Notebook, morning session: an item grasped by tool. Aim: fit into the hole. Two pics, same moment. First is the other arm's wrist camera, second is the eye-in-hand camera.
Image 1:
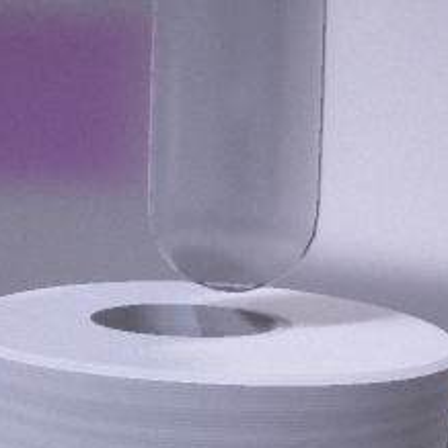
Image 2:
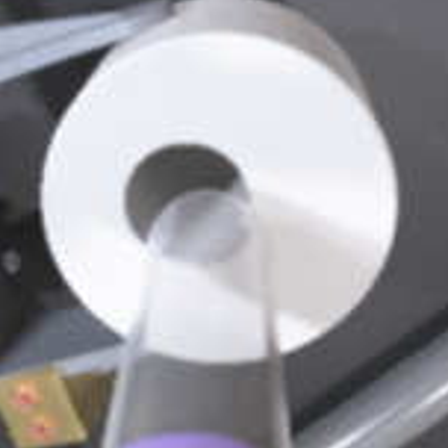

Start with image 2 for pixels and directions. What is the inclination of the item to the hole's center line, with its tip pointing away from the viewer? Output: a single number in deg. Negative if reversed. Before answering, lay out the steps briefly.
Tip at (210, 232)
50 mm back along its center line: (201, 378)
If it were straight, that would be at (191, 390)
The difference has a component of 13.3 px toward the viewer
At about 7.68 px/mm, that's 13.3 / 7.68 = 1.7 mm
Its back end leans asin(1.7 / 50) = 2° that way, so its tip points away from the viewer
Answer: 2
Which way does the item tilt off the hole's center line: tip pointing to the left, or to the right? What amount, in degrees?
1 deg left
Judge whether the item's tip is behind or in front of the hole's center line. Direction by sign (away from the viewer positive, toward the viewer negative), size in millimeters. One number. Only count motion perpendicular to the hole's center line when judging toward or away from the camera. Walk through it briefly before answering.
Image 2: tip at (210, 232), hole at (186, 202)
Image 1: tip at (231, 290), hole at (184, 318)
Let g be the gap along the axis, d the offset away from image 2's camera, and s the offset to the right in image 2
s ≈ 4.3 mm
In image 2 it looks 3.9 mm out along the axis: 0.34 g + 0.94 d - 0.04 s = 3.9
In image 1 it looks 3.3 mm out along the axis: 0.98 g - 0.09 d + 0.15 s = 3.3
Solving: g = 3.0 mm, d = 3.2 mm
Answer: 3.2
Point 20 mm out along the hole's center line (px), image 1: (193, 131)
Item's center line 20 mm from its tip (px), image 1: (237, 109)
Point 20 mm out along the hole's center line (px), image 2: (177, 249)
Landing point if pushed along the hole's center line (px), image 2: (210, 225)
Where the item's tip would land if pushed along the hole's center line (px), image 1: (229, 316)
